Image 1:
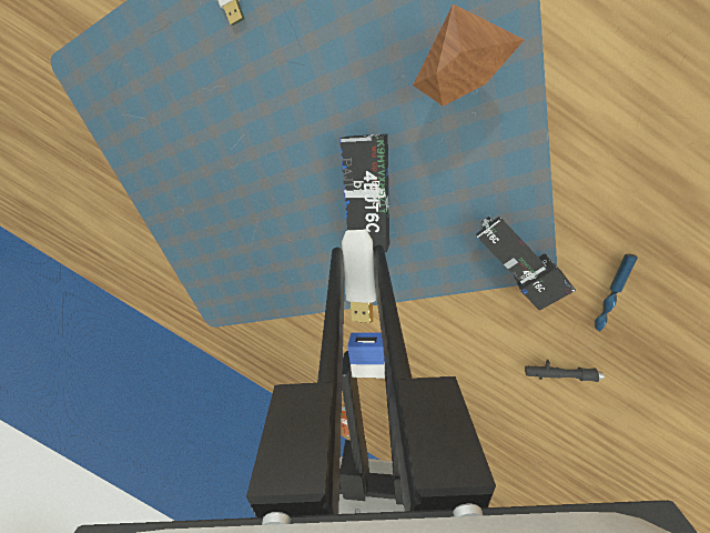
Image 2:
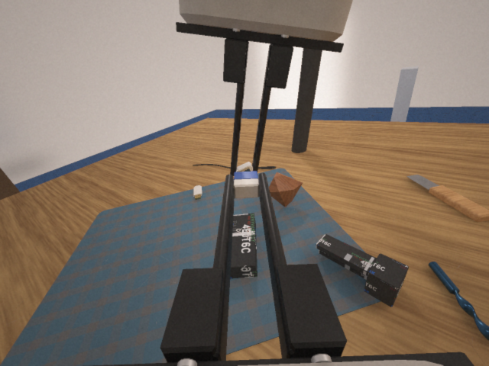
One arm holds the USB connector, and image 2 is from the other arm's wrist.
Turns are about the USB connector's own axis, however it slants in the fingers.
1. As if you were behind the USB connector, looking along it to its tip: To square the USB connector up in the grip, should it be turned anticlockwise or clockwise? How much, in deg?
31 degrees anticlockwise
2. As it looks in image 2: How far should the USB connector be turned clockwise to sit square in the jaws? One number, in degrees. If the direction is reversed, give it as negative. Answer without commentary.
31
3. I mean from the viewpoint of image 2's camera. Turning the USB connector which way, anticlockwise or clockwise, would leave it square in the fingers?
Clockwise
